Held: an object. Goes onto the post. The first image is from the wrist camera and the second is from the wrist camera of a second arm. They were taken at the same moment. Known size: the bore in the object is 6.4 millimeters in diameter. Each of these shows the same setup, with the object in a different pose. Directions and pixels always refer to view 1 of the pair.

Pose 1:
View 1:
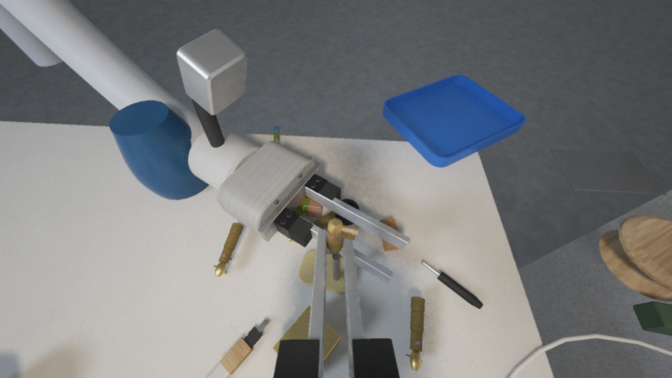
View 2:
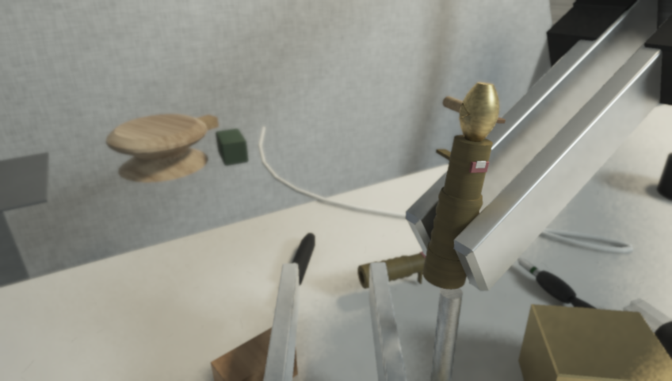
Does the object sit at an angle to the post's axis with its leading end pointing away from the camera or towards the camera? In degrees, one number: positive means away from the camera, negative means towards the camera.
+8
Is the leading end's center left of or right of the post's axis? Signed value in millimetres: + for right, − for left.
-1
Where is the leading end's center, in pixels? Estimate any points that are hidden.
(334,245)
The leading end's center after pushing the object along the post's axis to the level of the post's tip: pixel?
(335,249)

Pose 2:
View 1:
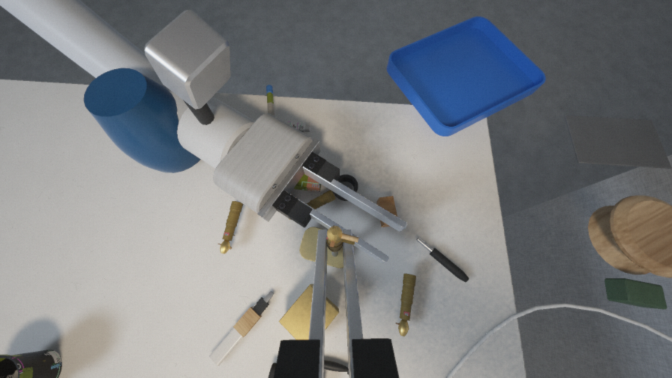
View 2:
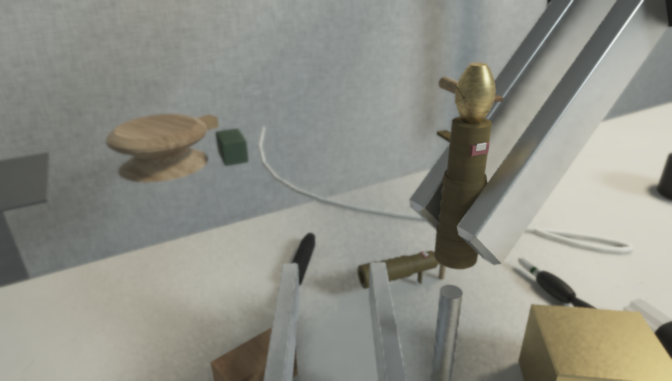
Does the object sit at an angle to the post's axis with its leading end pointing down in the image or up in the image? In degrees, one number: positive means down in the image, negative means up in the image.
0
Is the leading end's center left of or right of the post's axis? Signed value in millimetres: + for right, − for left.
0
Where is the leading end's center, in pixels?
(334,244)
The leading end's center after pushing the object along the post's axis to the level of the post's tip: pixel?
(335,246)

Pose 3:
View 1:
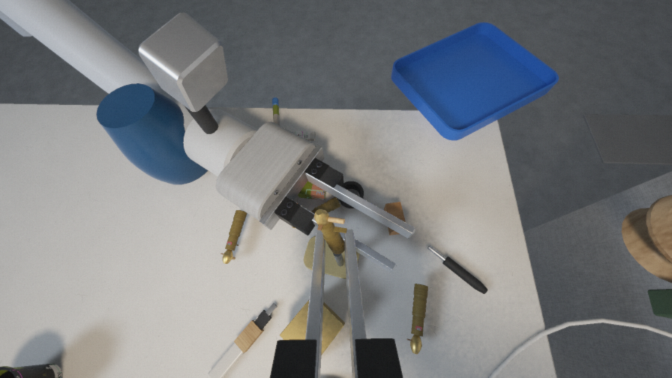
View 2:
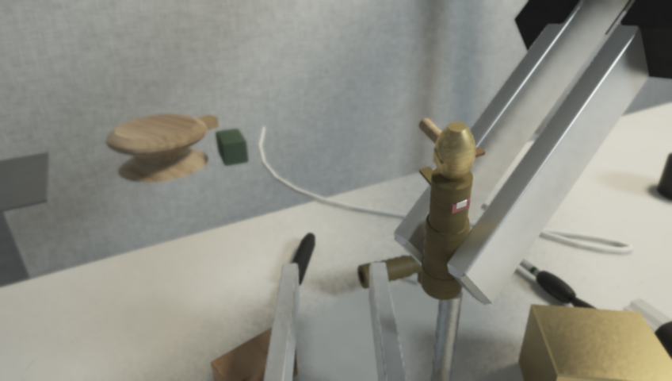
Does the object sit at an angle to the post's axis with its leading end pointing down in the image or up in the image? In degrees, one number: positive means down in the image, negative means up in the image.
+11
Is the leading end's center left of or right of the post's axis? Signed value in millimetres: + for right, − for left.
+1
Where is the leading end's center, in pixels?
(338,246)
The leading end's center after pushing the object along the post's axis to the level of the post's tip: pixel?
(338,247)

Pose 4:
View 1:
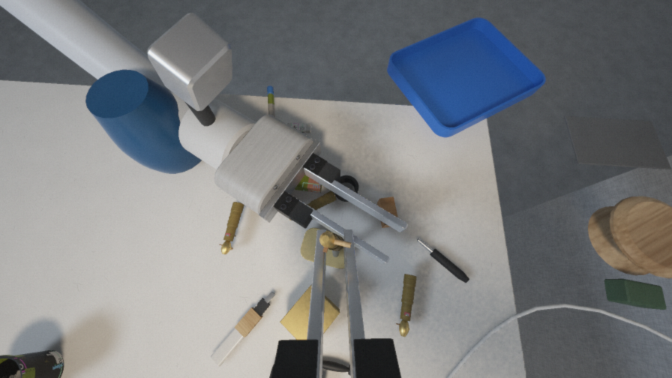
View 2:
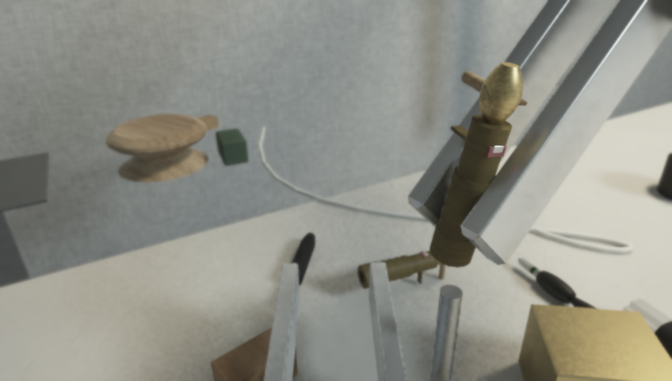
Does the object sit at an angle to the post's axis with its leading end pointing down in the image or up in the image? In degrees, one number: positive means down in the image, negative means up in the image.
-5
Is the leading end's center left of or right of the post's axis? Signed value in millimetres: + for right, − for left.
+1
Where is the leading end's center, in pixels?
(337,243)
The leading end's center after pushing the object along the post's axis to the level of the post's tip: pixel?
(337,245)

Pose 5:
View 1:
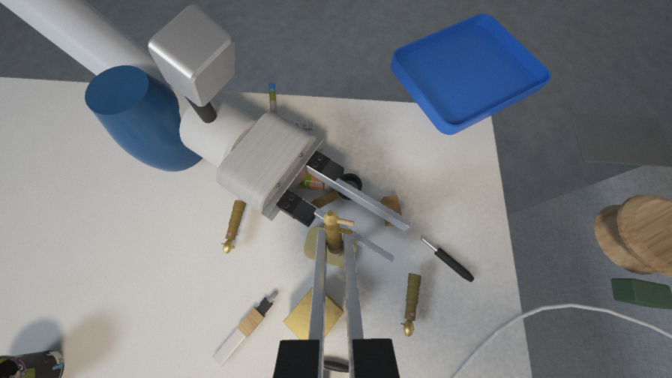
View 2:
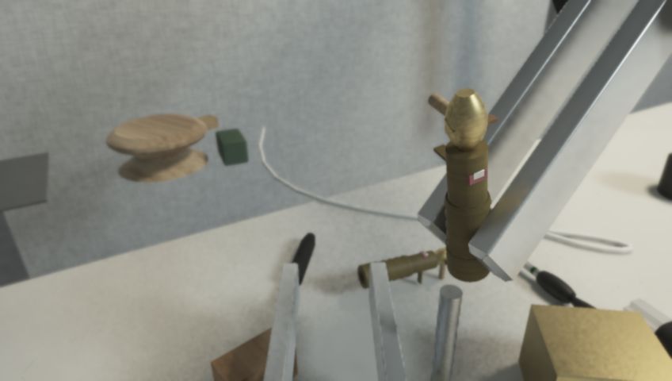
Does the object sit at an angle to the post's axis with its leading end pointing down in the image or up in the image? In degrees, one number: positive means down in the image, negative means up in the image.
+14
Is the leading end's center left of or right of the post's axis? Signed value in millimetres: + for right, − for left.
-3
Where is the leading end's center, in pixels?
(335,246)
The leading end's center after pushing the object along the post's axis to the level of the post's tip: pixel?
(335,248)
